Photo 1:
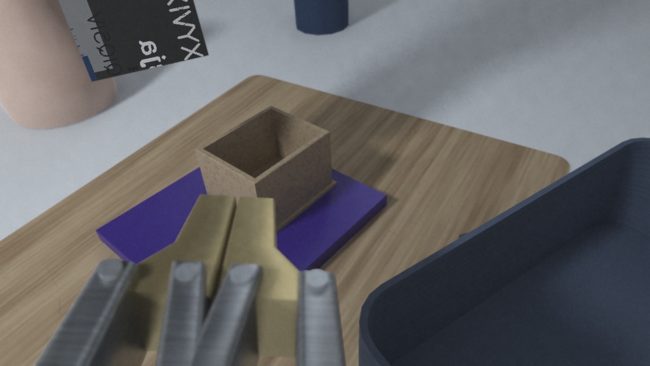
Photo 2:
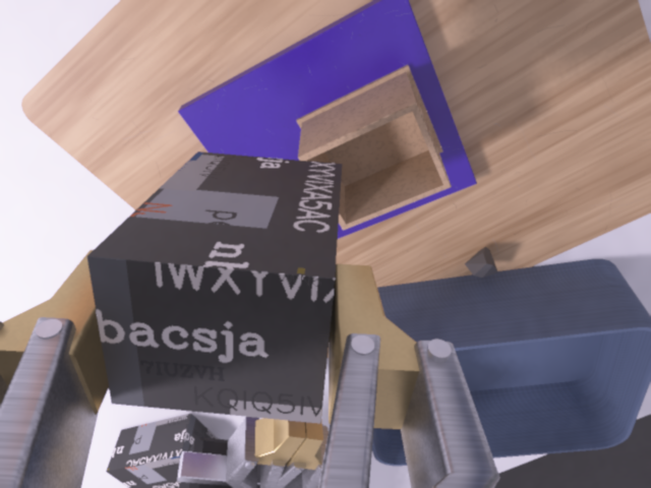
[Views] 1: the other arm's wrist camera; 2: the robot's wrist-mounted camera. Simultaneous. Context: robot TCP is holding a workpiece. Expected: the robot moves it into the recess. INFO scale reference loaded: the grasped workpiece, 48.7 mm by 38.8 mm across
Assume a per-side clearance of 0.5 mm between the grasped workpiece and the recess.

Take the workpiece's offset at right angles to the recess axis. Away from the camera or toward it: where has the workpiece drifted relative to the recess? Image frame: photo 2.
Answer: Toward it
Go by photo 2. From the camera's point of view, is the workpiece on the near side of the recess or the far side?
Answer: The near side.
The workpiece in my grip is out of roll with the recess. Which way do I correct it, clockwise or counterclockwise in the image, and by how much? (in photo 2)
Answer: Counterclockwise, by 31.3°.
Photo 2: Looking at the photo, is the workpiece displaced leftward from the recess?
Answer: Yes
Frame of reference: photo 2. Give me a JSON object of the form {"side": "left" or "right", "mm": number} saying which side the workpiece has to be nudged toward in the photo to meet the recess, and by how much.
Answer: {"side": "right", "mm": 42}
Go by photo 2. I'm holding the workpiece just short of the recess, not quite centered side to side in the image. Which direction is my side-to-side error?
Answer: Leftward.
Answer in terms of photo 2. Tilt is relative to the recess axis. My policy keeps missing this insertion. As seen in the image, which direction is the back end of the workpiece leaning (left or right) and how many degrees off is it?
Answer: Left, 2.3 degrees
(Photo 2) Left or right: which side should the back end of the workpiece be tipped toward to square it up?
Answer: Right
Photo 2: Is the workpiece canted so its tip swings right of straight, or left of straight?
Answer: Right
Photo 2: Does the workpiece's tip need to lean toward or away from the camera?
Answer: It needs to lean toward the camera.
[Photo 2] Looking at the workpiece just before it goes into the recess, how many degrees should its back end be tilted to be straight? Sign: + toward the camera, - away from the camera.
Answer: -12.7°
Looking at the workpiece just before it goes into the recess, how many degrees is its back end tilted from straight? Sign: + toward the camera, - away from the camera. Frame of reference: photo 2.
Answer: +12.7°
